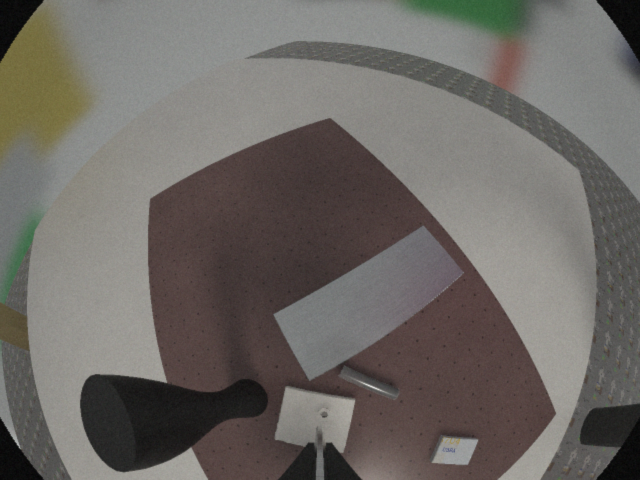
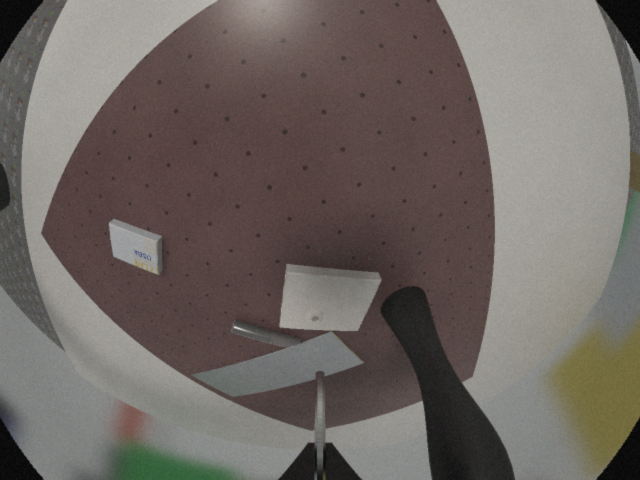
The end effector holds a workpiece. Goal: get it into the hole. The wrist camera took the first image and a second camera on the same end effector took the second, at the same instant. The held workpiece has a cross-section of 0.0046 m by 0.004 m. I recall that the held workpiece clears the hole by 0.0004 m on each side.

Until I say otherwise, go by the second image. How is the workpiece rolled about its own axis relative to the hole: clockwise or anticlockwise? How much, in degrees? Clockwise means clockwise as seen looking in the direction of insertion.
Can't tell exactly from this view: somewhere between 12 degrees clockwise and 30 degrees anticlockwise. I'd look again from closer, or from another side.
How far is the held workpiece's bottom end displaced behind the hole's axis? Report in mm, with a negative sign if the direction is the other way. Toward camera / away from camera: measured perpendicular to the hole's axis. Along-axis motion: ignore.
-0.2
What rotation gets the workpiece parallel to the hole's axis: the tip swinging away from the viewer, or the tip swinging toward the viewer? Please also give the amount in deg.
Away, 2 degrees
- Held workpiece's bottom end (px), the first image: (320, 428)
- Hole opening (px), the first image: (324, 414)
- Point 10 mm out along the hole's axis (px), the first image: (323, 417)
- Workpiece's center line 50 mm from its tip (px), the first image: (320, 457)
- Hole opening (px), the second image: (314, 318)
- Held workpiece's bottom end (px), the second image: (319, 372)
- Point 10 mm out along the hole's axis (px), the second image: (316, 332)
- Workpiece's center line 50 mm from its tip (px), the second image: (319, 470)
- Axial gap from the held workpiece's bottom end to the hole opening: 36.0 mm
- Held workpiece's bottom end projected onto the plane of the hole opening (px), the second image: (314, 318)
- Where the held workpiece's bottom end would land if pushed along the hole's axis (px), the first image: (324, 415)
